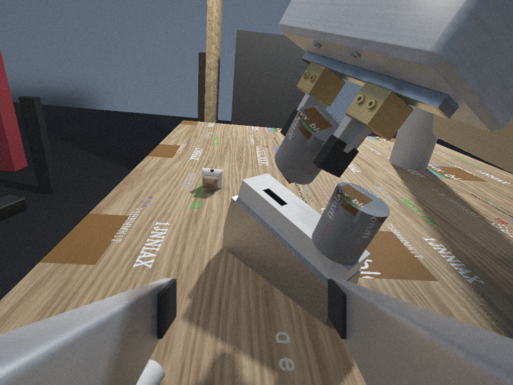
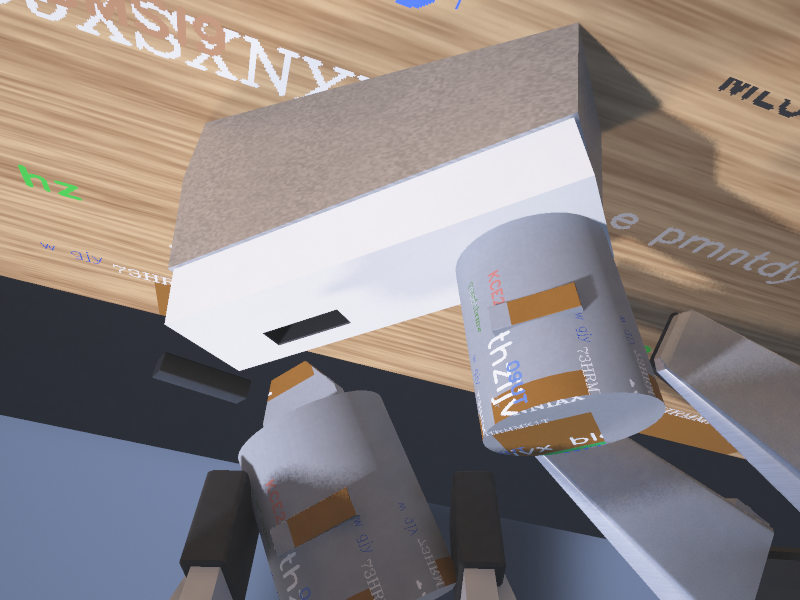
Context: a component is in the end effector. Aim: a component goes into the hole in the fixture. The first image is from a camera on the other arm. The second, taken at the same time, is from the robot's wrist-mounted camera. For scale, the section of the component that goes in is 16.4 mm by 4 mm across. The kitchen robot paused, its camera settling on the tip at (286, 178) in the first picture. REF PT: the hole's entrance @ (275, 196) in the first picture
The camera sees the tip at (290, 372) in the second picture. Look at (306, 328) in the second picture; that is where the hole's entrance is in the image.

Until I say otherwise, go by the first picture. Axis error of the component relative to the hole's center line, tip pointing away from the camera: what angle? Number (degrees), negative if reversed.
17

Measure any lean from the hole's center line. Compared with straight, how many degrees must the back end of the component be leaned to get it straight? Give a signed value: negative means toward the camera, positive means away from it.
+17°

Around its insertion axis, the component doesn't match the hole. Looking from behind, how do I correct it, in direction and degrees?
Counter-clockwise by 2°

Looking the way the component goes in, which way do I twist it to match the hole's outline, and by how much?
Counterclockwise, 2°

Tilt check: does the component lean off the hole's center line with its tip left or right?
left

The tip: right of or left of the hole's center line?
right

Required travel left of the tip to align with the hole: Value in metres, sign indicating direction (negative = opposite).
0.0030

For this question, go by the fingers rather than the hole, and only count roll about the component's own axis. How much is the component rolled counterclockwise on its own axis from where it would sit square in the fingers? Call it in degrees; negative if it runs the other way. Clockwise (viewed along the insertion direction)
21

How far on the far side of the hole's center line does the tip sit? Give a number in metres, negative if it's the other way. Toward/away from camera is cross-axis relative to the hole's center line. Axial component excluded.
0.0049

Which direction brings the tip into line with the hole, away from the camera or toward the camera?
toward
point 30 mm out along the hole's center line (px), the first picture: (289, 158)
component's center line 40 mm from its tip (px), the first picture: (314, 135)
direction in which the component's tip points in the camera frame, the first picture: [-0.30, 0.56, 0.77]
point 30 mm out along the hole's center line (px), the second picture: (305, 460)
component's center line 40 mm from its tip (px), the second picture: (362, 570)
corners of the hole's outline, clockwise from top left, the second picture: (264, 333), (336, 310), (349, 322), (279, 344)
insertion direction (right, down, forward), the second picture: [-0.08, -0.83, 0.55]
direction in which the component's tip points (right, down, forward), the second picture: [-0.39, -0.78, 0.48]
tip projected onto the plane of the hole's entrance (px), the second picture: (292, 316)
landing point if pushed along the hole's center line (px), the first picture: (280, 194)
